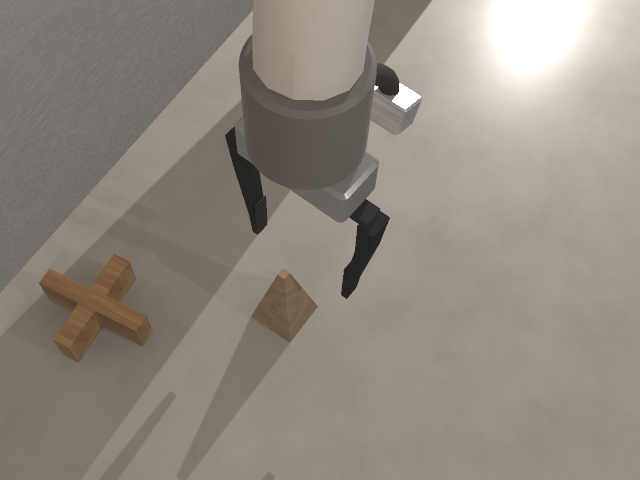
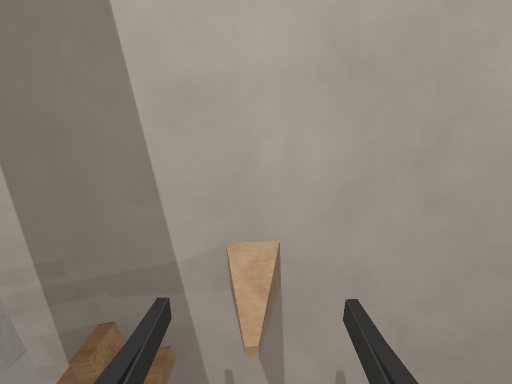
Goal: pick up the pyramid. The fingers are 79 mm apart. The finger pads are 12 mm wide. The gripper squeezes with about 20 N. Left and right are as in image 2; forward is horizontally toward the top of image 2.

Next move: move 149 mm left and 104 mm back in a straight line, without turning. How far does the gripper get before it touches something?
About 46 mm
